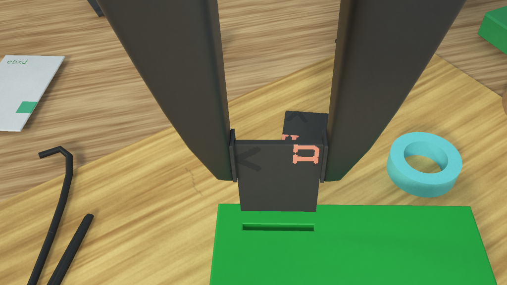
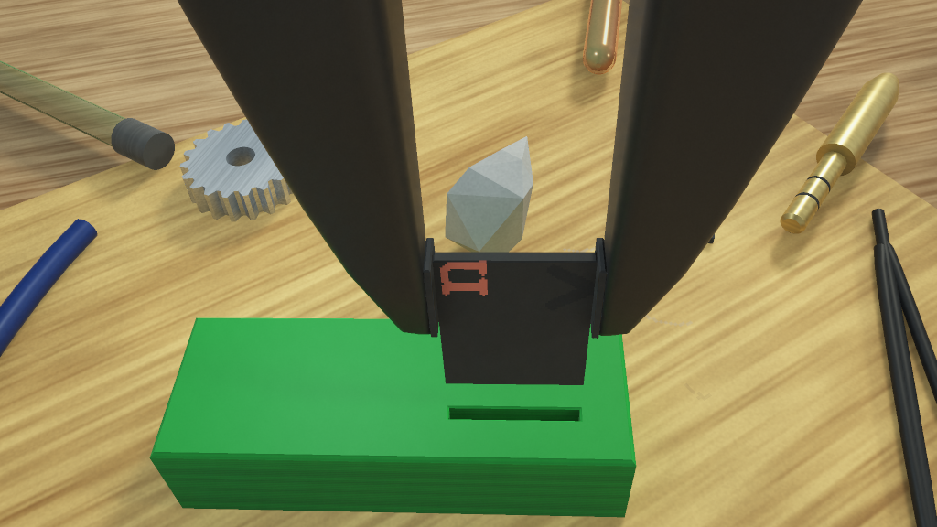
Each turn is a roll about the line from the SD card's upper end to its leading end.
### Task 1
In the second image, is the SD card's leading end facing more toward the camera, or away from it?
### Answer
Away
